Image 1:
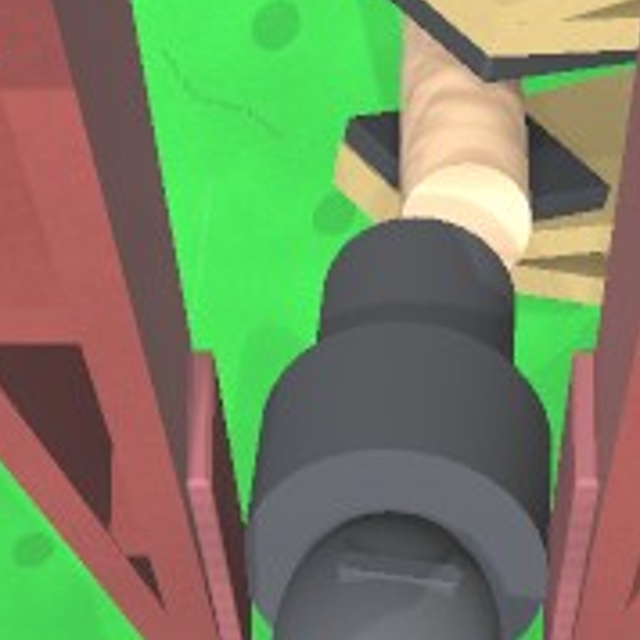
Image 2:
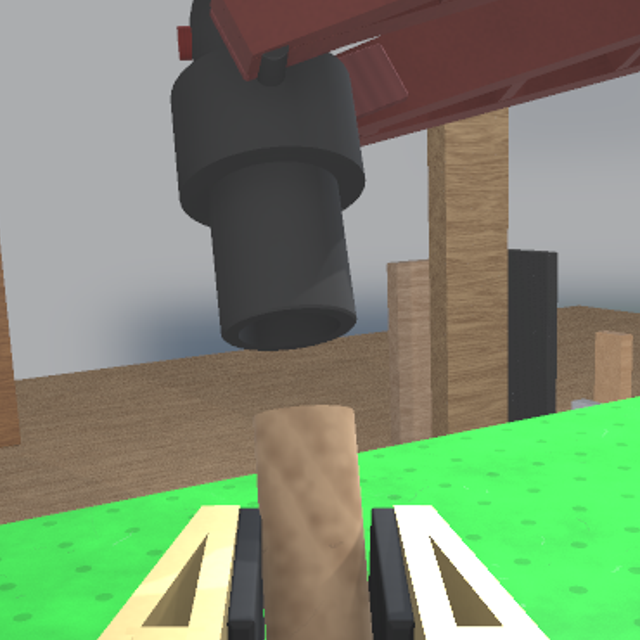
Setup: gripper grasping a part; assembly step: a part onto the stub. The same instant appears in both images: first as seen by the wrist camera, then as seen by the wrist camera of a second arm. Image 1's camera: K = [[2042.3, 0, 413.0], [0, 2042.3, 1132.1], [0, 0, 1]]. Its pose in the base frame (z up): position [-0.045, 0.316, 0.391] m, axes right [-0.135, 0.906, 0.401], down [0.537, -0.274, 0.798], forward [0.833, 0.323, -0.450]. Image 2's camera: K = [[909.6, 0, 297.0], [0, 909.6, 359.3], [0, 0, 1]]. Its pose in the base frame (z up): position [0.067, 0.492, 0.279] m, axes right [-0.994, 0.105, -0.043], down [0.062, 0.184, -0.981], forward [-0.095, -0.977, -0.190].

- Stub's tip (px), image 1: (465, 225)
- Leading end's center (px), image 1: (419, 302)
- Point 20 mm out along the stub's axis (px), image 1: (469, 374)
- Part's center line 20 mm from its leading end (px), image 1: (403, 469)
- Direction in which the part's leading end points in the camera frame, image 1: [0.06, -0.85, 0.52]
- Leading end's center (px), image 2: (289, 330)
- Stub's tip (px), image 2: (303, 414)
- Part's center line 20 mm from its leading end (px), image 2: (270, 175)
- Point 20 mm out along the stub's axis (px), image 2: (291, 241)
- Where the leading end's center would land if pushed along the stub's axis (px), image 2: (295, 420)
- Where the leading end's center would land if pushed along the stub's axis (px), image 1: (419, 226)

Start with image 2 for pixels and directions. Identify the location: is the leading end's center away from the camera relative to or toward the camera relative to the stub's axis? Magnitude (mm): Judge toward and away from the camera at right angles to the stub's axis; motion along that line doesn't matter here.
3.8 mm away

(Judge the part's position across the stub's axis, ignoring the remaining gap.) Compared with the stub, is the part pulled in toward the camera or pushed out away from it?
Pushed out

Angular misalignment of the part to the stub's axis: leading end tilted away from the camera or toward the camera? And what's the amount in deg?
2.9 degrees toward

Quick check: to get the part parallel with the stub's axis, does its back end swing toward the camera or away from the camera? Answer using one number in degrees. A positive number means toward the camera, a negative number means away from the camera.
2.9

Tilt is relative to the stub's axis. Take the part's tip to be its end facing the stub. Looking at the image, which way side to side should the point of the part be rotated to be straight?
Left

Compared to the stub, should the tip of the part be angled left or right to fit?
Left.

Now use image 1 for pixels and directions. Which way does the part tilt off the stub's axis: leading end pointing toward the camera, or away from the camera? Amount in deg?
2.0 degrees toward

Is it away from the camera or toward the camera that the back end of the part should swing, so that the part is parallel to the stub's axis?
Toward
